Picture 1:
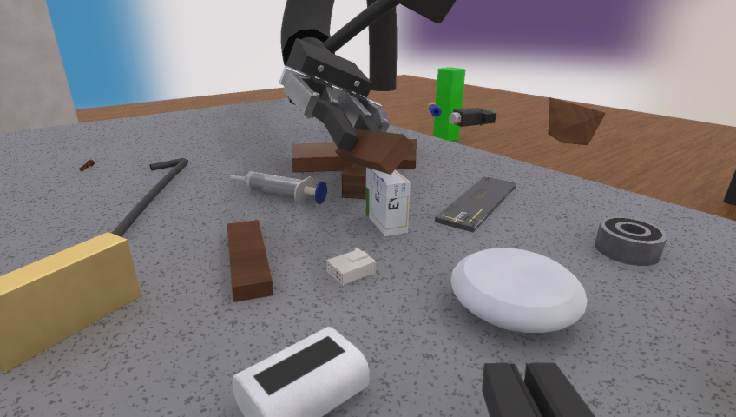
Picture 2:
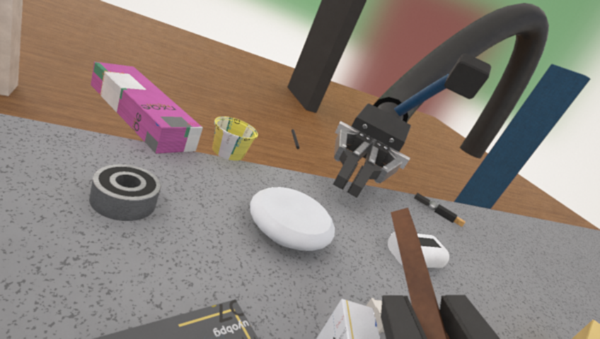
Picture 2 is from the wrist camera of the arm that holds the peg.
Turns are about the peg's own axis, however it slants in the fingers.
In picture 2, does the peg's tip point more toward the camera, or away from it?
away
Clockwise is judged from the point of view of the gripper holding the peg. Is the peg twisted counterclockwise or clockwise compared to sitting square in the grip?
counterclockwise
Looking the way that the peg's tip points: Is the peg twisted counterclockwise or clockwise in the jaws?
counterclockwise
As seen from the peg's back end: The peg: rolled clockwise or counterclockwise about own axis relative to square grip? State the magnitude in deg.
counterclockwise, 24°
